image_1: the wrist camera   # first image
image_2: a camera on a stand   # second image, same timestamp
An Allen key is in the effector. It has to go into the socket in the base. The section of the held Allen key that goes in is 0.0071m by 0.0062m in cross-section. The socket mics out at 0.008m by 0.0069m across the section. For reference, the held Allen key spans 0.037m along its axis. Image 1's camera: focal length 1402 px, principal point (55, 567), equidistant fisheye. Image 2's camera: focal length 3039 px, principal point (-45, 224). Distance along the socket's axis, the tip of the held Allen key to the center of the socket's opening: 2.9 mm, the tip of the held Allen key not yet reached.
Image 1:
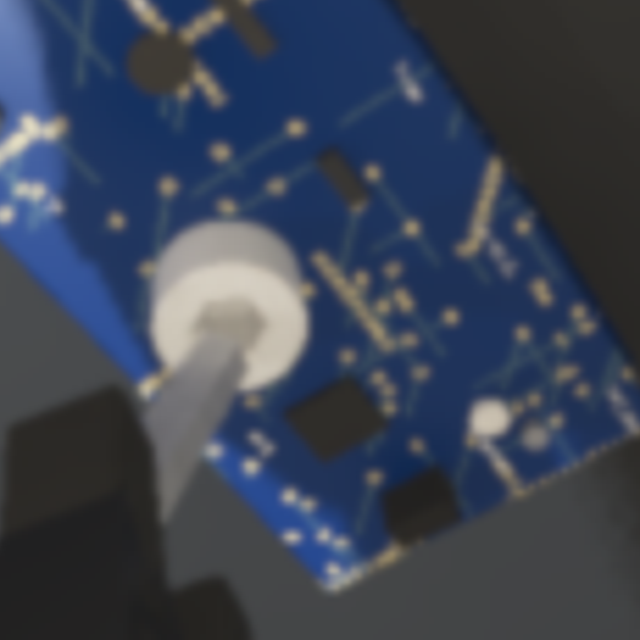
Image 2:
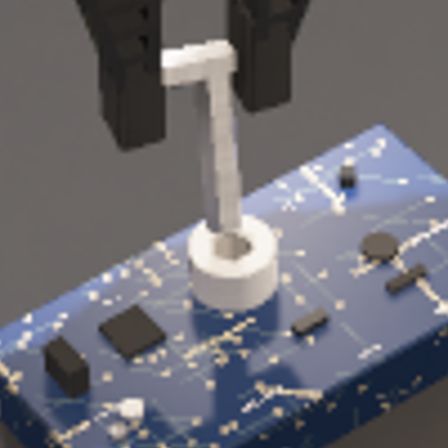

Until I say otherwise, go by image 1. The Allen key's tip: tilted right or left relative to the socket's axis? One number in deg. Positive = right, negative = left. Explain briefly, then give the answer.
Tip at (220, 356)
10 mm back along its center line: (186, 412)
If it were straight, that would be at (223, 412)
The difference has a component of 36.2 px left
At about 9.94 px/mm, that's 36.2 / 9.94 = 3.6 mm
Its rear end leans asin(3.6 / 10) = 21° that way, so its tip points right
=> 21
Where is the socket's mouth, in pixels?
(230, 331)
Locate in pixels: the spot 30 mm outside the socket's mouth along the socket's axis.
(242, 516)
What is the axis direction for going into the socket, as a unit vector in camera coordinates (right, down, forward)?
[0.06, -0.69, 0.72]
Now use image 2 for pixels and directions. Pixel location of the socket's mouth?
(231, 244)
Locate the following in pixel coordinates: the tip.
(224, 228)
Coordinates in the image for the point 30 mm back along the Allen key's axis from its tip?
(212, 78)
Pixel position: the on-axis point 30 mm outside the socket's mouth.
(224, 128)
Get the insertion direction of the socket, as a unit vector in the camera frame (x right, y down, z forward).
[0.11, 0.70, 0.71]
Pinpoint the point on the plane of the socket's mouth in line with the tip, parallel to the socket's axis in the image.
(225, 239)
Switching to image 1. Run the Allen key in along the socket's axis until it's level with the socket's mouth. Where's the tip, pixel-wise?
(219, 340)
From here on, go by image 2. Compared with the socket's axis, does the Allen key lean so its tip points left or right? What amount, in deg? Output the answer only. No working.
right, 1°
